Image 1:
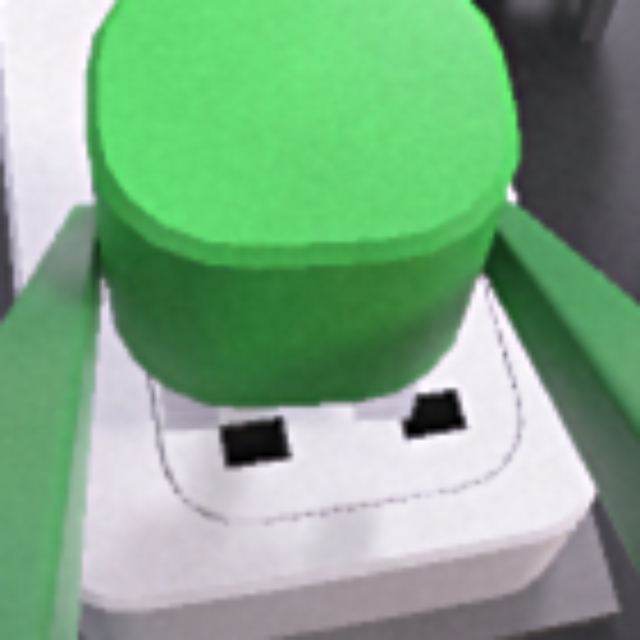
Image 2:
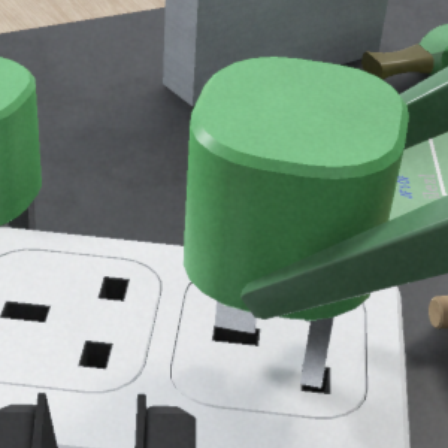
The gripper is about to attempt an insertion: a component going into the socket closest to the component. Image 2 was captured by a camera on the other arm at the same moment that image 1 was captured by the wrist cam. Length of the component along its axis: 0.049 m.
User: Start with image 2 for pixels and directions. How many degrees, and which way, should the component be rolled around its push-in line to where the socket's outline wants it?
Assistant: 6° counterclockwise.

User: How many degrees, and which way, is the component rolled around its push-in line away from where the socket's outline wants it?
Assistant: 6° clockwise.

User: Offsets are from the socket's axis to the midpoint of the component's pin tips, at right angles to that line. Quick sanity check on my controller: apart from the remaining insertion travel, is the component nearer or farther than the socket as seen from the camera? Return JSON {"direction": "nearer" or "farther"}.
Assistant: {"direction": "nearer"}

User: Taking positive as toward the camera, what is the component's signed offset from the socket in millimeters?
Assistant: +6.5 mm
